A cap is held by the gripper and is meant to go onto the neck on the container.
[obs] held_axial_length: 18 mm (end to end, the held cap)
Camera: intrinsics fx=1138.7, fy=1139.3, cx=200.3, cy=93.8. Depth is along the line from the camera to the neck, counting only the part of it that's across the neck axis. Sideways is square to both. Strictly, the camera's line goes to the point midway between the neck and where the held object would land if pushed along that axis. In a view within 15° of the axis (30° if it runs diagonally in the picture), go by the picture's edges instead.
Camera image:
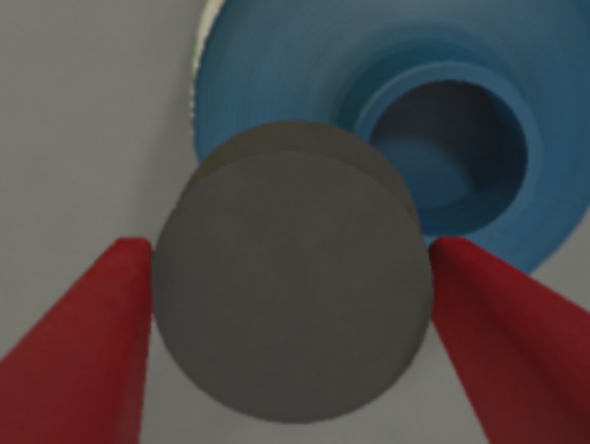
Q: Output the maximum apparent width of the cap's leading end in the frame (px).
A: 247 px
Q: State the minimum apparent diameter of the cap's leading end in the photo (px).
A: 235 px
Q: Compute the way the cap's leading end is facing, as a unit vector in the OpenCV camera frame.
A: [0.12, -0.16, 0.98]
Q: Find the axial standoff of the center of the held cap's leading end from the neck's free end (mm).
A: 2.8 mm
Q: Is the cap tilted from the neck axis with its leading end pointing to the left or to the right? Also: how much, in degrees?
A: Right, 5.4°
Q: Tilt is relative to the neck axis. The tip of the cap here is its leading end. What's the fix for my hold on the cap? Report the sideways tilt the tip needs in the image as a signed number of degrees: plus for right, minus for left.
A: -5.4°
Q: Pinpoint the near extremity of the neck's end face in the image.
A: [402, 78]
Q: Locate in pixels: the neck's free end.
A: [446, 159]
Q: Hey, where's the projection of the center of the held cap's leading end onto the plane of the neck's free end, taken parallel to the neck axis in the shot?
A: [293, 233]
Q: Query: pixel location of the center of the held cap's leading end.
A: [295, 240]
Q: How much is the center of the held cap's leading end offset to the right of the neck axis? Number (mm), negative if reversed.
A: -20.4
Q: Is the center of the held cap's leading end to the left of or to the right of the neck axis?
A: Left
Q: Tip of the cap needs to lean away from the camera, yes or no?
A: No
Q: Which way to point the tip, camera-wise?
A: Toward the camera.
